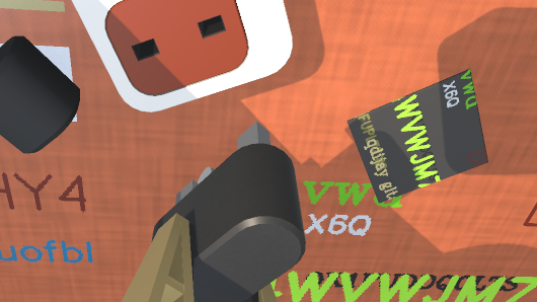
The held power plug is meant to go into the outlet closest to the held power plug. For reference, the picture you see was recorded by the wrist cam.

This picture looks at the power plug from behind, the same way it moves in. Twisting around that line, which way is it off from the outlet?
Counterclockwise.

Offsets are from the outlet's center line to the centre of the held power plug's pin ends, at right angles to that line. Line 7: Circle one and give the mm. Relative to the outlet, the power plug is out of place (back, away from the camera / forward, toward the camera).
Back, away from the camera, 3.1 mm

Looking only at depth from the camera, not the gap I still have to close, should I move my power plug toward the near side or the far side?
Toward the near side.

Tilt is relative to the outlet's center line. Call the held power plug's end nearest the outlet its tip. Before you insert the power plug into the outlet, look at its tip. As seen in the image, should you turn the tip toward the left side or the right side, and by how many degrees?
The left side, 3 degrees

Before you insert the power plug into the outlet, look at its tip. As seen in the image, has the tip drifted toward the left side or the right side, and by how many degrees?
The right side, 3 degrees

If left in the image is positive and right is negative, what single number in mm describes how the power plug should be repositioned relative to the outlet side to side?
+10.5 mm

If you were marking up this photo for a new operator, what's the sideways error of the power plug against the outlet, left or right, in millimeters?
Right, 10.5 mm
